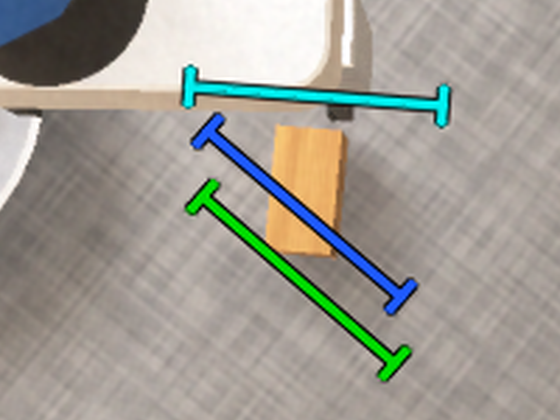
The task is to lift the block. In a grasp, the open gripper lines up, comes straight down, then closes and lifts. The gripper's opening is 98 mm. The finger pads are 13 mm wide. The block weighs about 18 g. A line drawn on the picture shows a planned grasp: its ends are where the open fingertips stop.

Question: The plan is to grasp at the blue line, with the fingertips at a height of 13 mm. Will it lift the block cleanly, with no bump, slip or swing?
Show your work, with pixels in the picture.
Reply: Open fingertips: (207, 131) and (400, 296)
Way in: clear.
The fingers overlap it by 12 mm from their tips.
Width at the pads: 38 mm
Once gripped, the pads press on it head-on.
Weight: about 18 g
Center of mass: (307, 193), 8 mm horizontally from the middle of where it's gripped
The pads can hold that.
Answer: Yes
